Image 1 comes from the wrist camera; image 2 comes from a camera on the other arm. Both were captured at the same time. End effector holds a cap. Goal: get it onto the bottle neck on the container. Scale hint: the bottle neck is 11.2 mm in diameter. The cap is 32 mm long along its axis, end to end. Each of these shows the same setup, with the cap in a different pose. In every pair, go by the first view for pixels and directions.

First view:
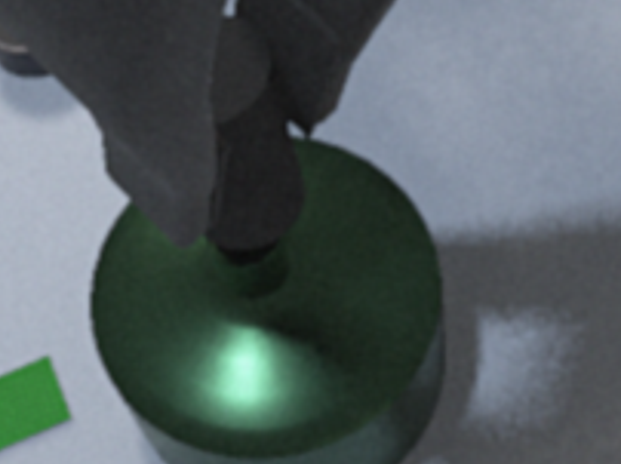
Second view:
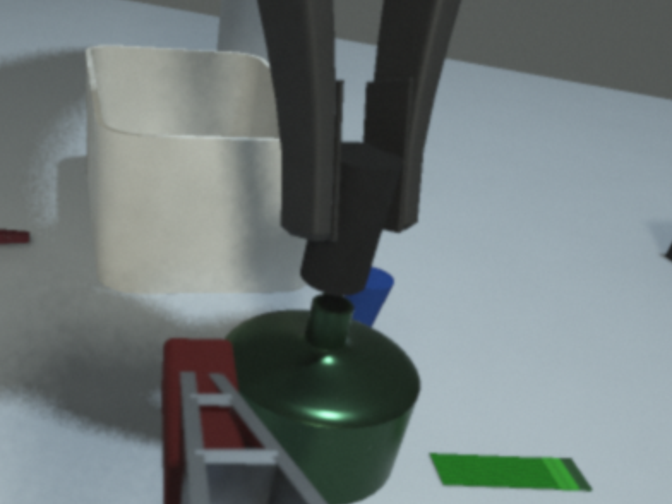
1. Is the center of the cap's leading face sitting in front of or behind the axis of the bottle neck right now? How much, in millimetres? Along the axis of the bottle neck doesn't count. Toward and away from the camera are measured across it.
Behind, 1.3 mm

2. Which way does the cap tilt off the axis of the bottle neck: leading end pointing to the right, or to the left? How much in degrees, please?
Right, 1.1°

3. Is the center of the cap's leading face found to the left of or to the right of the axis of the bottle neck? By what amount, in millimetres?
Right, 1.8 mm
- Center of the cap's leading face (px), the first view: (246, 197)
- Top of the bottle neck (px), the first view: (243, 233)
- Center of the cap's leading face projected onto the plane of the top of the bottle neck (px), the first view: (253, 221)

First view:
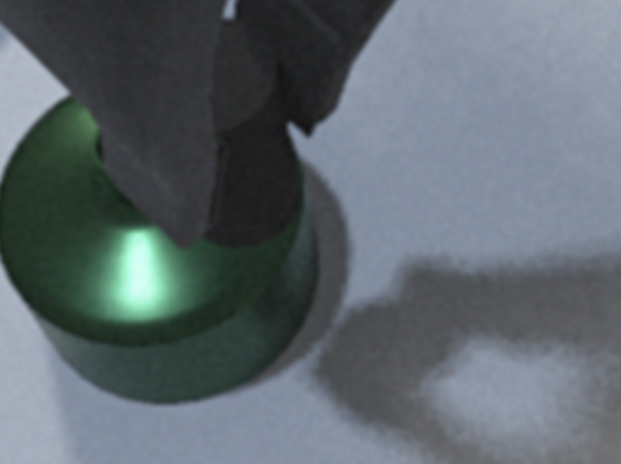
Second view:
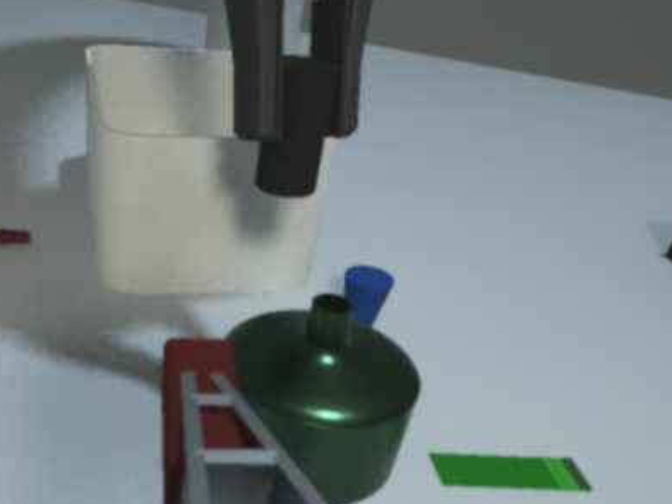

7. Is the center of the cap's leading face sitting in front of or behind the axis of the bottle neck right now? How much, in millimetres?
In front, 27.4 mm

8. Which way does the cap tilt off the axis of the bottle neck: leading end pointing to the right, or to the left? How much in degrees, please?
Left, 0.6°

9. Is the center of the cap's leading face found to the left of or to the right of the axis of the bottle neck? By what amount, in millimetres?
Right, 14.2 mm
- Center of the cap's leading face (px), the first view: (241, 195)
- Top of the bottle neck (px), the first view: (122, 144)
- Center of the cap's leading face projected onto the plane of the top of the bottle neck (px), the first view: (259, 255)

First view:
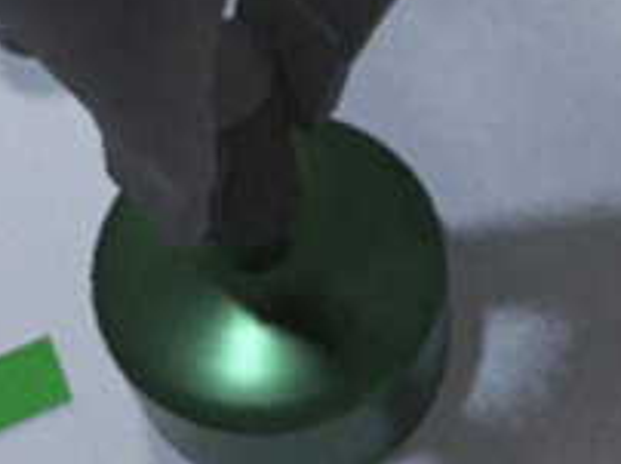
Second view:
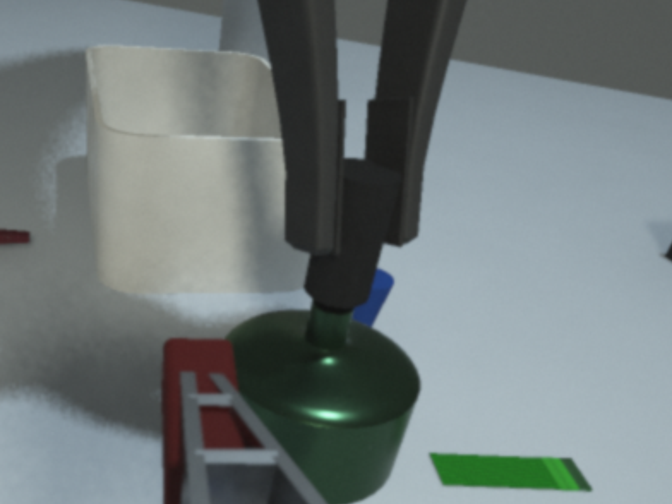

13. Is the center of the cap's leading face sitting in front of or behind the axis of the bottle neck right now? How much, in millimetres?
0.0 mm

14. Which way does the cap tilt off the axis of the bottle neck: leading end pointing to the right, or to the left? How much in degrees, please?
0.0°

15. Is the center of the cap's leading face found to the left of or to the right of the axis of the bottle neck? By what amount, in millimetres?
0.0 mm
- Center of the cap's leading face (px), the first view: (243, 194)
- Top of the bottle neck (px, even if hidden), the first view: (246, 206)
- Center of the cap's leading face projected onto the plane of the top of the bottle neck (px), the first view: (246, 206)

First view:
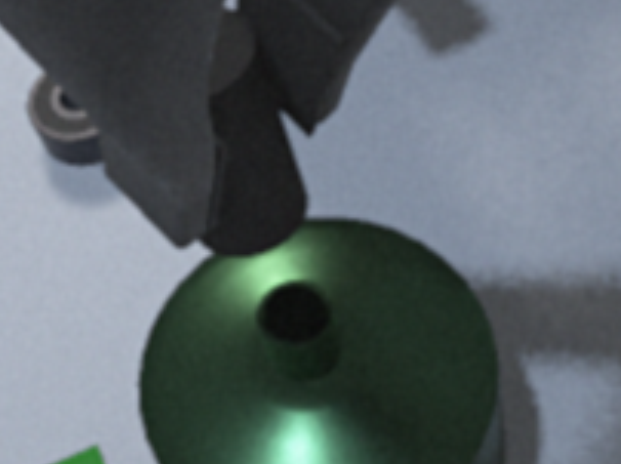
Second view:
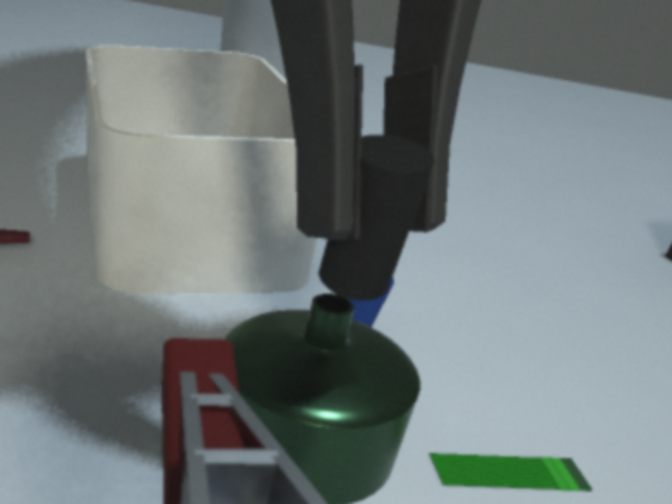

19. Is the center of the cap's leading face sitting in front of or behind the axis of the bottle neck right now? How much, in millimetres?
Behind, 10.5 mm

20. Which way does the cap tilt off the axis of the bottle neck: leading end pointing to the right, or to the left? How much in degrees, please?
Right, 1.4°

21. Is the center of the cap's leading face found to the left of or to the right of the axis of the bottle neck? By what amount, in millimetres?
Left, 1.3 mm
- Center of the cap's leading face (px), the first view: (249, 210)
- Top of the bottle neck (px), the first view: (293, 313)
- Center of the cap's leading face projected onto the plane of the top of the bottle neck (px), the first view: (265, 256)
